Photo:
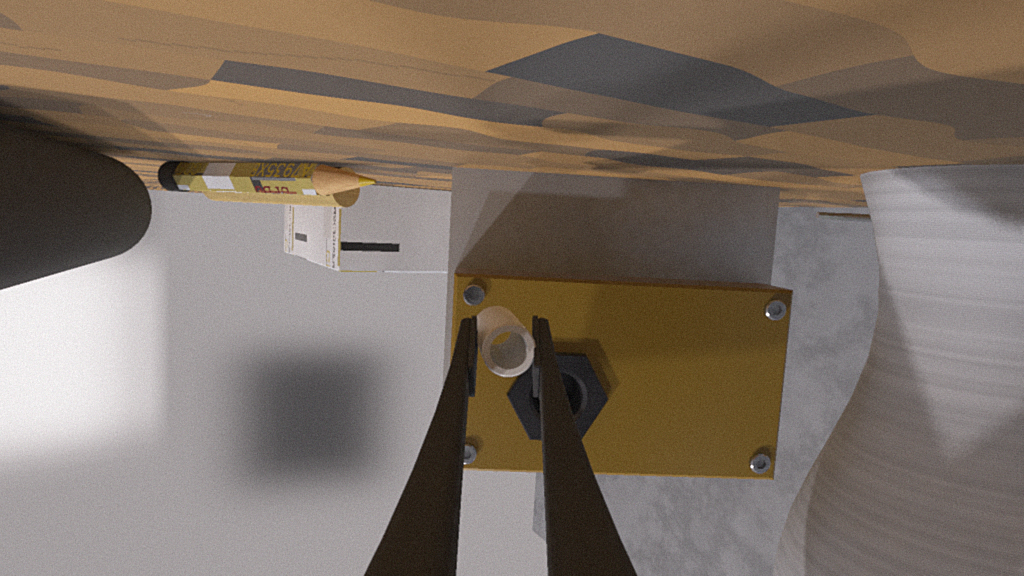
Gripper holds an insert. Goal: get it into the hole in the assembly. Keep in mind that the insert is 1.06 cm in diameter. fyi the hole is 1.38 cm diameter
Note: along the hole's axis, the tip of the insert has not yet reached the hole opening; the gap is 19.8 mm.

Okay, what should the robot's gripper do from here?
Swing the insert's rear end 4° left, pivoting on its tip. Move the insert 17.5 mm right and 22.5 mm down in the image. Then slide it straight in.

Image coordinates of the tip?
(495, 328)

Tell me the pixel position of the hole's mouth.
(558, 398)

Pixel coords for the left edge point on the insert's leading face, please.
(472, 329)

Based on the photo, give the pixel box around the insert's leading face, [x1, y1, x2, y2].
[473, 306, 517, 350]

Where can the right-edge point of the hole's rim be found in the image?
(583, 397)

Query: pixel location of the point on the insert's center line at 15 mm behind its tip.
(503, 341)

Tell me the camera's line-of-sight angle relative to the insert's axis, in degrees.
12

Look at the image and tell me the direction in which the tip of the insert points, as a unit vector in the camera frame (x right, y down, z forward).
[-0.13, -0.11, 0.98]

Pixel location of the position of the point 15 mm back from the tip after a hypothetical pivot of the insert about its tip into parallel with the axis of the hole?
(498, 340)

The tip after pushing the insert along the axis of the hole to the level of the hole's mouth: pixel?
(493, 315)
